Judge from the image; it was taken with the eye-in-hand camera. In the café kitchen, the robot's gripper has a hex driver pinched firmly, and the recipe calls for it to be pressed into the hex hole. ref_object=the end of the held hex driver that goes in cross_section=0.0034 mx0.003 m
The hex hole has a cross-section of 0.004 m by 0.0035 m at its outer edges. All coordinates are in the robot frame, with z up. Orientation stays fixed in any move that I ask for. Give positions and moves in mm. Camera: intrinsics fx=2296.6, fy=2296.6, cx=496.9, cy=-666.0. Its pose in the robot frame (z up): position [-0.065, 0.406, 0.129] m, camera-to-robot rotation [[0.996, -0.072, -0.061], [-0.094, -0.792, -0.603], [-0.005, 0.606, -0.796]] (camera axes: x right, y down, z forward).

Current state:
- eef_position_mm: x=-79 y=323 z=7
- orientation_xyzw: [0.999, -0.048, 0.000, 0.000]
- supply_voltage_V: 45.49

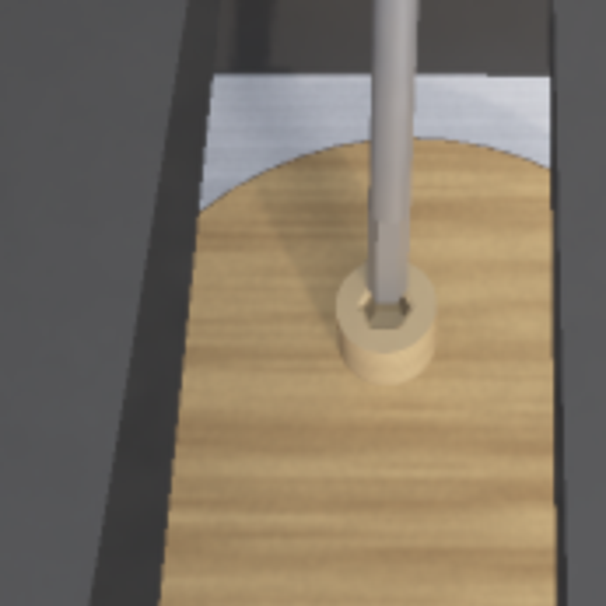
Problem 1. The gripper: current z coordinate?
7 mm
